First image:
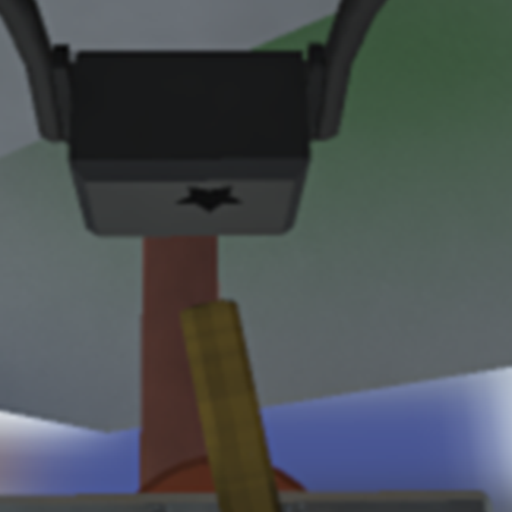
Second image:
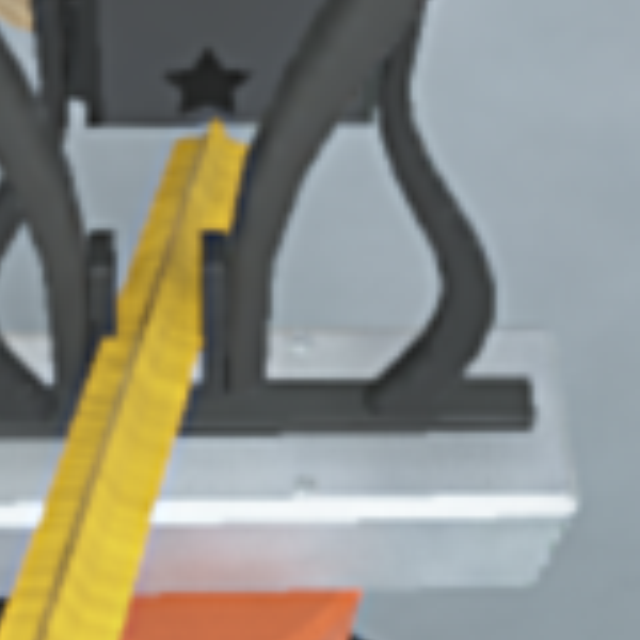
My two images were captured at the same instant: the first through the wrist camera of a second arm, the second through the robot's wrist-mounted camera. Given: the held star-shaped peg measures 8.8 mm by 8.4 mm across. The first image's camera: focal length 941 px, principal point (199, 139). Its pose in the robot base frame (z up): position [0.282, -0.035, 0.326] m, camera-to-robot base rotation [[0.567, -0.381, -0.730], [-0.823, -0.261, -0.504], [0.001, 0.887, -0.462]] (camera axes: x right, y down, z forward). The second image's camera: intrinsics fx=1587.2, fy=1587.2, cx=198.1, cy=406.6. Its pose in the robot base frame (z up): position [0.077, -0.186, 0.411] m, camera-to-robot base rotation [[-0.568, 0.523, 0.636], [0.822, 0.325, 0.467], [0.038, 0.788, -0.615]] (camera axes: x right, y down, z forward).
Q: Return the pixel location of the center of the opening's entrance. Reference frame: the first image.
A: (209, 198)
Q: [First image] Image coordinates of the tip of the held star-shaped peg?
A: (208, 303)
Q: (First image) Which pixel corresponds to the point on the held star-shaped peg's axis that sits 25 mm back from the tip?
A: (244, 476)
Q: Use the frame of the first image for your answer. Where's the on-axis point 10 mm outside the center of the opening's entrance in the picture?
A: (210, 259)
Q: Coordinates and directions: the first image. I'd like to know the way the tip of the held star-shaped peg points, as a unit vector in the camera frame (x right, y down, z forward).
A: [-0.20, -0.95, 0.24]
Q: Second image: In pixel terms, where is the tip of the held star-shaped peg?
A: (216, 151)
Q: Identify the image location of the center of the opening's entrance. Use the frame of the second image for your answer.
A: (207, 85)
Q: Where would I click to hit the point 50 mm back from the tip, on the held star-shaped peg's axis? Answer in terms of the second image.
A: (124, 442)
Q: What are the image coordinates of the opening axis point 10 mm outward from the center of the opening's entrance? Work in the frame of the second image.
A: (210, 144)
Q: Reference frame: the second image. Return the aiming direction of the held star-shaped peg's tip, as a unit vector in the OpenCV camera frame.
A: [0.17, -0.62, 0.77]
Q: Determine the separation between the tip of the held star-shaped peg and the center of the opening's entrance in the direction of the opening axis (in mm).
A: 15.4 mm
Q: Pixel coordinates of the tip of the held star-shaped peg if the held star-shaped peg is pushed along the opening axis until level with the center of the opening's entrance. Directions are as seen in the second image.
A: (211, 59)
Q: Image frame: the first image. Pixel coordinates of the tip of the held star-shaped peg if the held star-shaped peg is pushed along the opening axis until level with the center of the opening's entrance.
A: (206, 208)
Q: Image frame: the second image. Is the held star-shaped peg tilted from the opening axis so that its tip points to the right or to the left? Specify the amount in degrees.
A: Right, 11 degrees
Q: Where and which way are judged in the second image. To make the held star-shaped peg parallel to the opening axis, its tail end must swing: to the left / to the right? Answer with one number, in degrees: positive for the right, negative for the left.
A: 11
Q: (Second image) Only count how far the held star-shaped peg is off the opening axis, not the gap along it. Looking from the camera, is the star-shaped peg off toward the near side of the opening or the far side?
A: Near side
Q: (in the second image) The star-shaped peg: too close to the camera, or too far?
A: Too close
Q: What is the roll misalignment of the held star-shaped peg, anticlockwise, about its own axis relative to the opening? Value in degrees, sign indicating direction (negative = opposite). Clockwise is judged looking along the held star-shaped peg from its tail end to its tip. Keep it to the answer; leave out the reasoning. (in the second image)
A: 0
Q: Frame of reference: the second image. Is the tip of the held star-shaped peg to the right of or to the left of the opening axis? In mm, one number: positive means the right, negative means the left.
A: 0.6
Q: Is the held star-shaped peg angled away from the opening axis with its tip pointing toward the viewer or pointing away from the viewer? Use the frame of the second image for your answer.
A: Away
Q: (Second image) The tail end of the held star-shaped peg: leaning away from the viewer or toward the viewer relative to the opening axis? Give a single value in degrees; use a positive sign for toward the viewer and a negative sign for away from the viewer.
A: 14
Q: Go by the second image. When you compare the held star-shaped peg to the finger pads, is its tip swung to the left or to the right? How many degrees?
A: Right, 11 degrees
